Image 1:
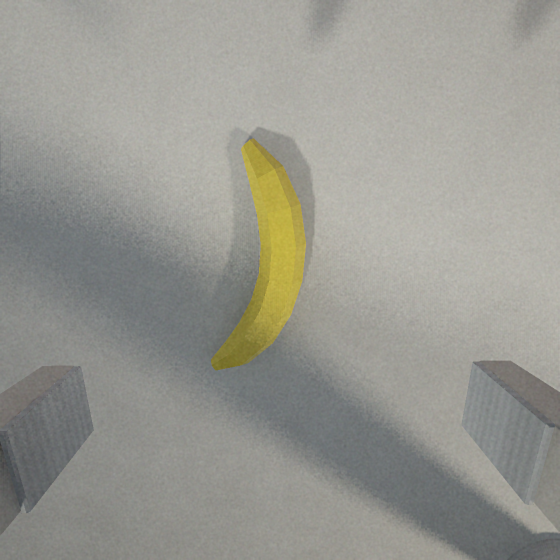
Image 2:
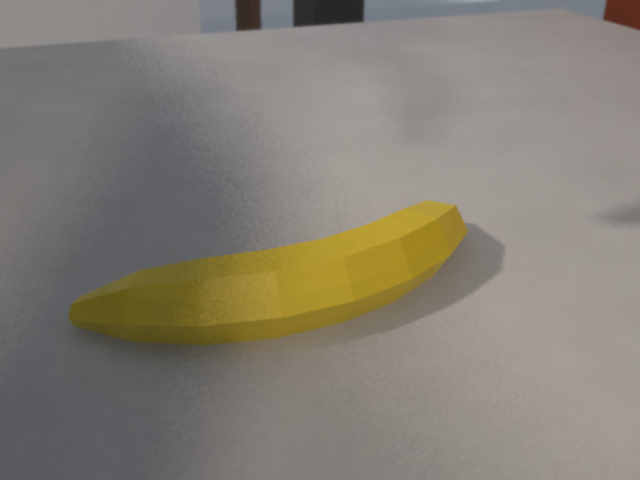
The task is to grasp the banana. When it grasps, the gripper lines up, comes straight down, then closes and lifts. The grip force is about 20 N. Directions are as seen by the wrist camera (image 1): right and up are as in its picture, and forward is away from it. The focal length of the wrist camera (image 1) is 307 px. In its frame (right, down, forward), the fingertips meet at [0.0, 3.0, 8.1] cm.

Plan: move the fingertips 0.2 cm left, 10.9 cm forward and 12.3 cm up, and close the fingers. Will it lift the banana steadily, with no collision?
No
